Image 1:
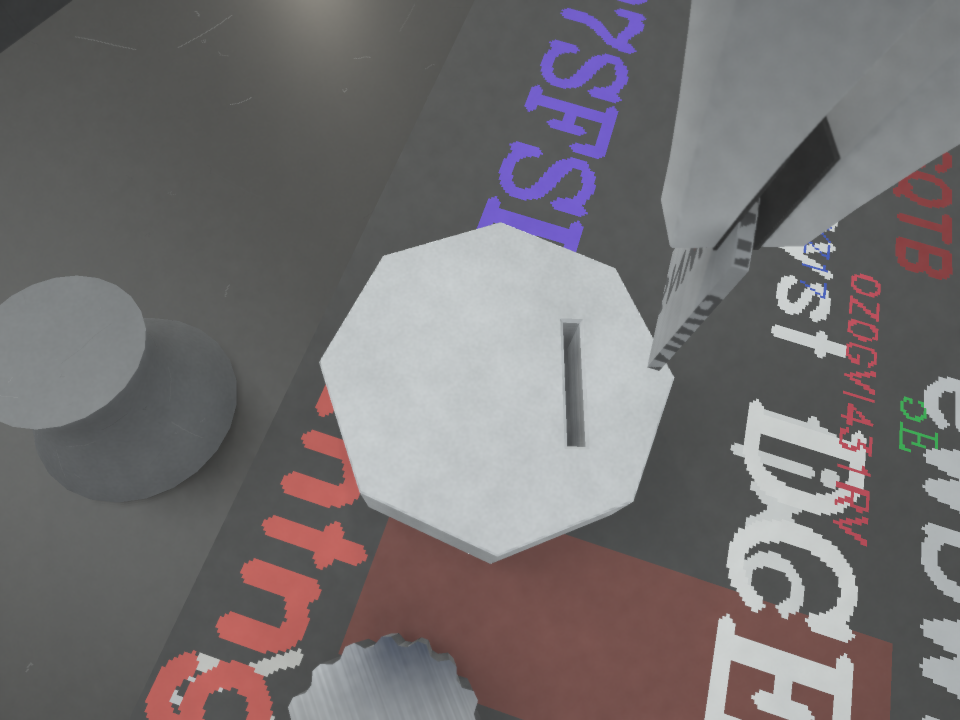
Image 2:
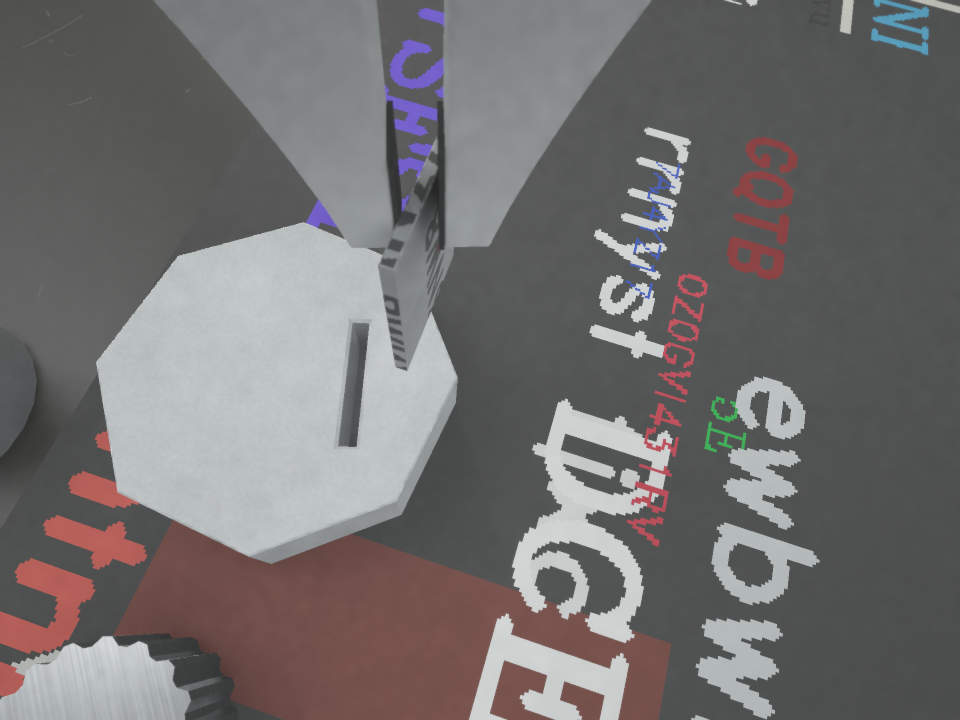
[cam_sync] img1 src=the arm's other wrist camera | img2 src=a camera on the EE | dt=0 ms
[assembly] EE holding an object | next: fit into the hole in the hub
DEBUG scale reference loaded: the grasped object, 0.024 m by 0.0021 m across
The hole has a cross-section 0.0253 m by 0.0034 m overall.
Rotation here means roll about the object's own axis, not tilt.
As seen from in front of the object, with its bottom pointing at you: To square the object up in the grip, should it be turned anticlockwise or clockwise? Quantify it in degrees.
clockwise, 21°
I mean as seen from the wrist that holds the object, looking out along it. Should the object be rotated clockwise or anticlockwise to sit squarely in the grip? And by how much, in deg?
anticlockwise, 21°
